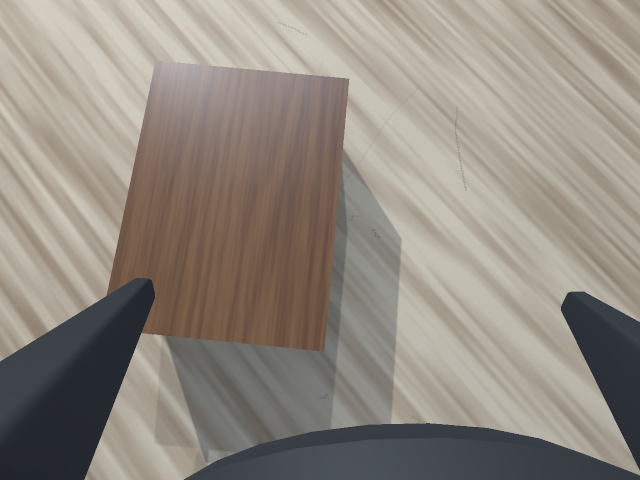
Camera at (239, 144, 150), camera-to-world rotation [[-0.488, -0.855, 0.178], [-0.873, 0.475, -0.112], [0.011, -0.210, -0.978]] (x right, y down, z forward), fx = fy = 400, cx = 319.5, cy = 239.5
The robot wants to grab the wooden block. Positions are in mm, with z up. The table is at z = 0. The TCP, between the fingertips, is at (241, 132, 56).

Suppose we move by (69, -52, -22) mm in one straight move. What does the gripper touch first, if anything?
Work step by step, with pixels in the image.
Path of the gripper's tip: (359, 293) to (381, 40)
Height above the table: 56 mm to 34 mm
After 44 mm, a finger hits the wooden block at (201, 151).
Answer: The wooden block

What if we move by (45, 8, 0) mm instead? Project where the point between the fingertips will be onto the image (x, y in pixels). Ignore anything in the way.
(239, 152)
